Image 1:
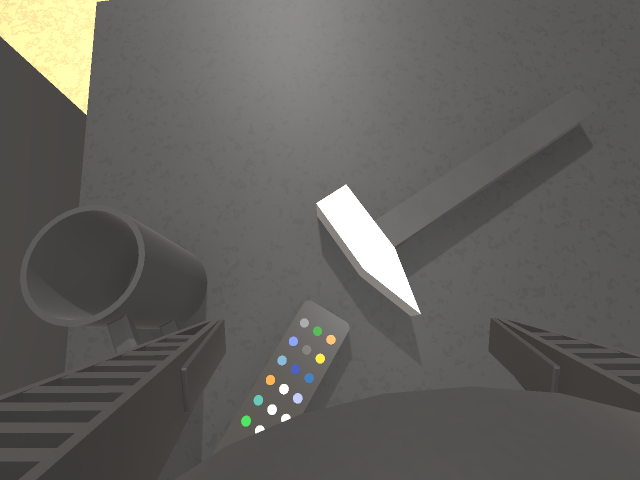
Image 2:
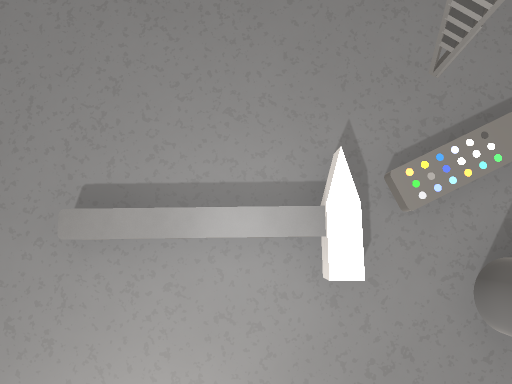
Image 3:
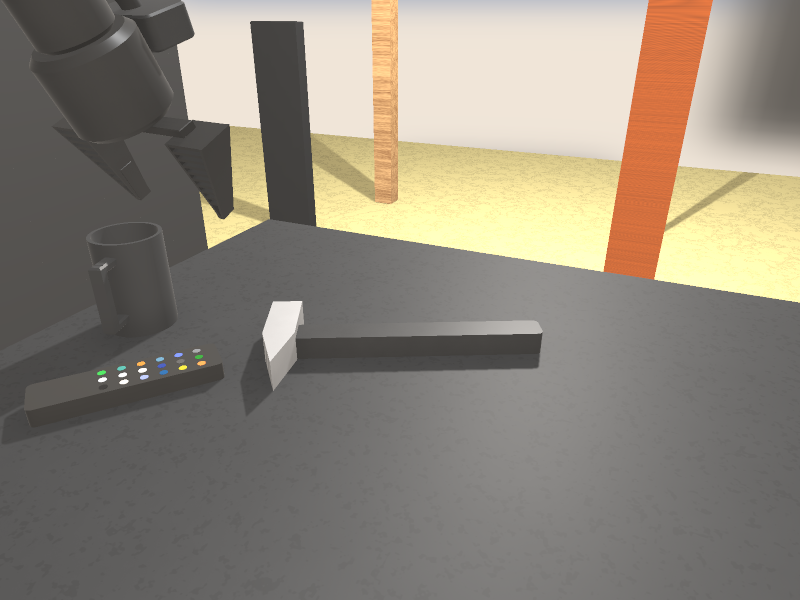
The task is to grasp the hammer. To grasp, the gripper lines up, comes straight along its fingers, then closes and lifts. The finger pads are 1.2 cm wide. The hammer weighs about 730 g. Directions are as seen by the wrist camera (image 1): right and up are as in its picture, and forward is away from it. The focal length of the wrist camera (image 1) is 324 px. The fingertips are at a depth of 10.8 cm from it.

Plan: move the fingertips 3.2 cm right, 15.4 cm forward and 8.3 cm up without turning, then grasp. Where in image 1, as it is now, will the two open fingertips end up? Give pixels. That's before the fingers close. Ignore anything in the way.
(319, 178) and (428, 176)

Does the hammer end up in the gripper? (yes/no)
no
